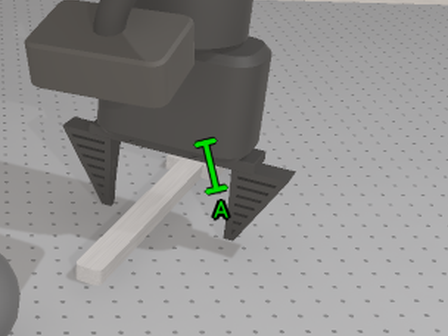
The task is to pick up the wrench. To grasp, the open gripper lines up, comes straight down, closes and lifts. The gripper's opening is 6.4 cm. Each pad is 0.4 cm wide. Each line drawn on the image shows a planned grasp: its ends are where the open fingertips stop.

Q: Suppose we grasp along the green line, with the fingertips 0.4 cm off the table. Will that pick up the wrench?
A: Yes.
